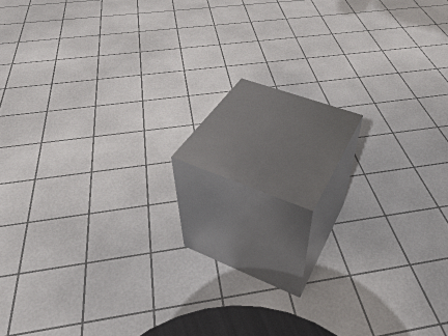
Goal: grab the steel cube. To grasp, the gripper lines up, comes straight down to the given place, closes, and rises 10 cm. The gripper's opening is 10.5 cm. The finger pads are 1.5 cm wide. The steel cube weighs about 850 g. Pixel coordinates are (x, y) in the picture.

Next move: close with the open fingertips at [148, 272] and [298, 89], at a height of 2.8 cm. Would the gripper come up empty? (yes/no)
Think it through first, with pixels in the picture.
Way in: clear.
The fingers overlap it by 2.0 cm from their tips.
Width at the pads: 4.8 cm
Once gripped, the pads press on it head-on.
Weight: about 850 g
Center of mass: [269, 183], 1.3 cm horizontally from the middle of where it's gripped
The pads can hold that.
Answer: no
